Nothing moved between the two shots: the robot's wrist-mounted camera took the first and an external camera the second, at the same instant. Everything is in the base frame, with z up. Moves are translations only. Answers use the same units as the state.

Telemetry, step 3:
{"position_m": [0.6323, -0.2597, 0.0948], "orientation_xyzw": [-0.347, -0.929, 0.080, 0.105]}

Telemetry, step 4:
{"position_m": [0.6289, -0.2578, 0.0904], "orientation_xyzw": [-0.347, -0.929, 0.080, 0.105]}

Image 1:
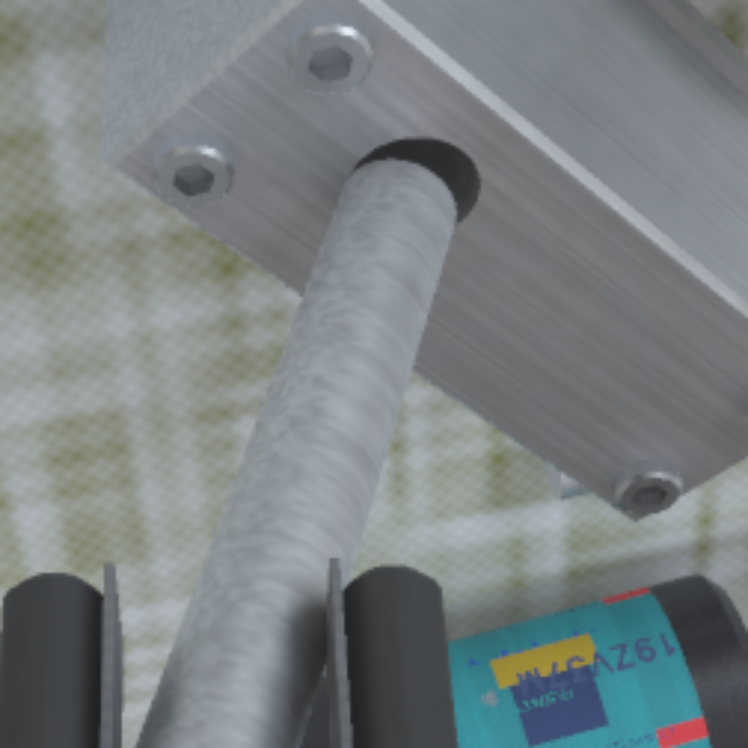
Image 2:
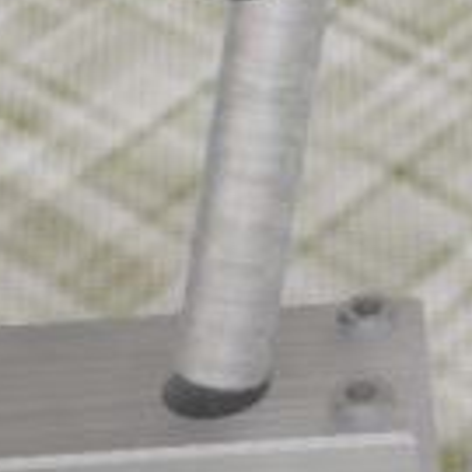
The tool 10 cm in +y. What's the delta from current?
[0.0000, 0.1000, 0.0000]
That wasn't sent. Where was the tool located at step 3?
[0.6323, -0.2597, 0.0948]
